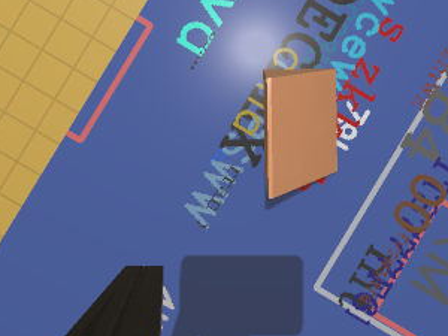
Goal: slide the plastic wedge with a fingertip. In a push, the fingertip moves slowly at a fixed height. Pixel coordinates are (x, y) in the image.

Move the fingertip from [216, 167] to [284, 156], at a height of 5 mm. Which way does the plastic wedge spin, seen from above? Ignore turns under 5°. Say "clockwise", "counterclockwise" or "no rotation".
counterclockwise
